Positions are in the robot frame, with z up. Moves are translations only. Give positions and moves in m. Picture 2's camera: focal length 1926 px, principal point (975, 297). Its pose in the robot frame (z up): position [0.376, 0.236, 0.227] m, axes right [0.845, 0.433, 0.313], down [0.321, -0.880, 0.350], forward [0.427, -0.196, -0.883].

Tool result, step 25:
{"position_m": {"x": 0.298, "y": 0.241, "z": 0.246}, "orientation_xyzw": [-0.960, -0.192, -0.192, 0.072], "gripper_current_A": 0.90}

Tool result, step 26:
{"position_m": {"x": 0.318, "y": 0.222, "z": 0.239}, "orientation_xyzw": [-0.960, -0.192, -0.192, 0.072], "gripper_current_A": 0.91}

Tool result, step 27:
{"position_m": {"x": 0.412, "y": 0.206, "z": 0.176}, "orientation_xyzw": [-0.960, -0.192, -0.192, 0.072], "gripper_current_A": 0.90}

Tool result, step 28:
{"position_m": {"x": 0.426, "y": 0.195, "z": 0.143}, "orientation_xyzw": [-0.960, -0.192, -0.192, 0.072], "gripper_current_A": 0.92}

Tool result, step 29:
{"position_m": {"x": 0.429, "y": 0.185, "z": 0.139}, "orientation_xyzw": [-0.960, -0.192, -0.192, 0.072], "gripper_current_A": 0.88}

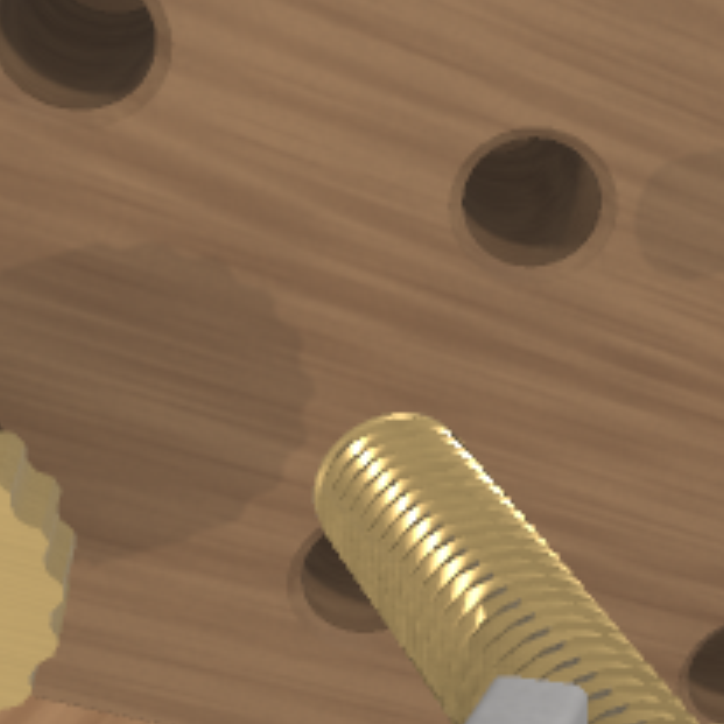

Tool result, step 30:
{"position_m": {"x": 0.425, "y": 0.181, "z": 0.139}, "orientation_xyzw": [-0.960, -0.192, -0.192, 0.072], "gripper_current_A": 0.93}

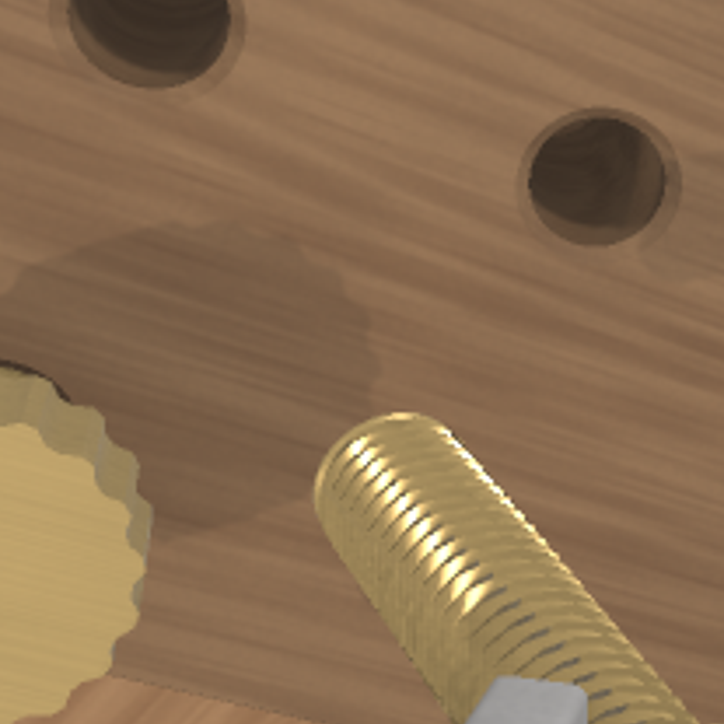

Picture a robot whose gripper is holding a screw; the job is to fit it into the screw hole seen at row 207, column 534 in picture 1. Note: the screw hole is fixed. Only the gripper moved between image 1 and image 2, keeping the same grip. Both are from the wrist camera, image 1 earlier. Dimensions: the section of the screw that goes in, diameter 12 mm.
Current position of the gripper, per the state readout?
{"x": 0.425, "y": 0.181, "z": 0.139}
